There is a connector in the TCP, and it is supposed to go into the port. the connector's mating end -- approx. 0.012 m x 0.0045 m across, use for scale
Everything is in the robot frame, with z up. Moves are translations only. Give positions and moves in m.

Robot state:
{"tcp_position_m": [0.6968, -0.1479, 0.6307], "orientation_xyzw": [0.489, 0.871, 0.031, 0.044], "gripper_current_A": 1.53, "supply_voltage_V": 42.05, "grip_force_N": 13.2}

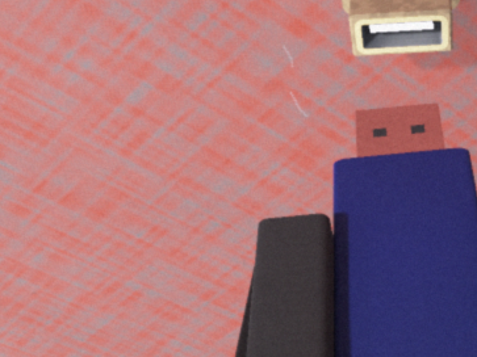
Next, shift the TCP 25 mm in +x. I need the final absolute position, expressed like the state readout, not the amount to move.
[0.7218, -0.1479, 0.6307]

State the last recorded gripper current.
1.53 A
